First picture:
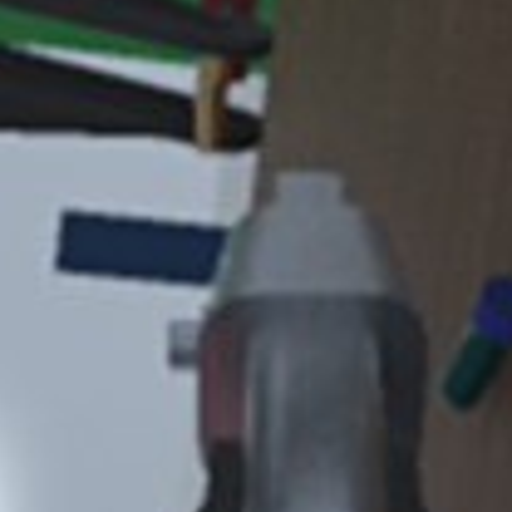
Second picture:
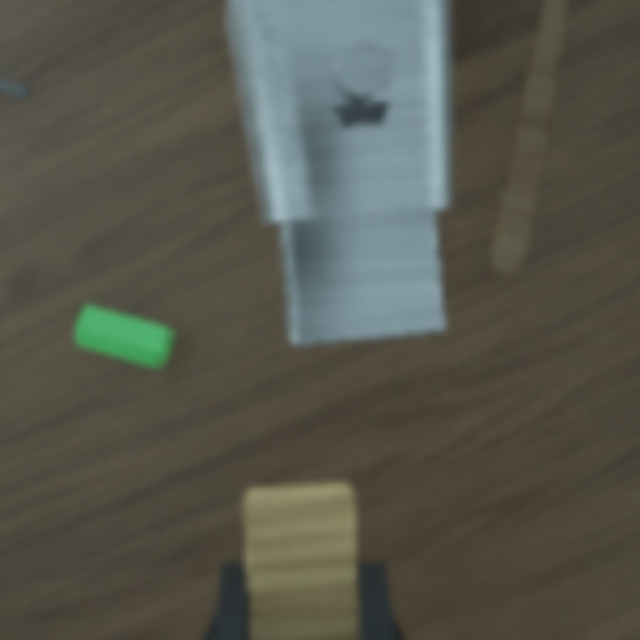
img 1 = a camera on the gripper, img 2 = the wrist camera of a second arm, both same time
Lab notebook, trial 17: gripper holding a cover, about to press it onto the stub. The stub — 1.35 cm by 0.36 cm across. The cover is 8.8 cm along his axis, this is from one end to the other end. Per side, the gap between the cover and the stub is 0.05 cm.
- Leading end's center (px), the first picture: [307, 233]
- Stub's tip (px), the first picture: [206, 120]
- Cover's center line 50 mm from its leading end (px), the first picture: [311, 414]
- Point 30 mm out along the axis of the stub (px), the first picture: [189, 202]
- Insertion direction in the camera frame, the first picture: [0.09, -0.36, 0.93]
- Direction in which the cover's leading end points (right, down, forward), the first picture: [0.07, -0.33, 0.94]
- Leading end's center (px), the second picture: [365, 336]
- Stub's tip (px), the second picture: [298, 486]
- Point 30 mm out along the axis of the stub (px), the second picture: [287, 244]
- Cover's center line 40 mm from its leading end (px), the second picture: [339, 49]
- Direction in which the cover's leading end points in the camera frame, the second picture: [0.08, 1.00, -0.01]
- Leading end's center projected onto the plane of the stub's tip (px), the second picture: [369, 454]
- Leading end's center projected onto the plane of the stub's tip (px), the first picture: [308, 186]

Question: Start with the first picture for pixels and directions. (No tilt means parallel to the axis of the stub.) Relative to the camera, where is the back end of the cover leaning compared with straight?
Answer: Toward the camera

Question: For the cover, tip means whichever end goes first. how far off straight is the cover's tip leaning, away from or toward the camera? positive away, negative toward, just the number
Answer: +2°

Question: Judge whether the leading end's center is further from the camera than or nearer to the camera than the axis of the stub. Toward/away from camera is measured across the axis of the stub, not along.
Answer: Further

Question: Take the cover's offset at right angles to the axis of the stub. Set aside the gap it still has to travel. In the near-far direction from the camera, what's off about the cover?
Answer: It's too far from the camera.

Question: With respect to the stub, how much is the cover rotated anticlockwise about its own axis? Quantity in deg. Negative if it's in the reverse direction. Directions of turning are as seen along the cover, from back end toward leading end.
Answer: 0

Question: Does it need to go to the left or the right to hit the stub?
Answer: left

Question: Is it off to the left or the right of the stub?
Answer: right

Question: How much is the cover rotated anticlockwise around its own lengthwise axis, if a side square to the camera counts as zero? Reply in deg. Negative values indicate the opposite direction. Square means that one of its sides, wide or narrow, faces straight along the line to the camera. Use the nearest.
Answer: -2
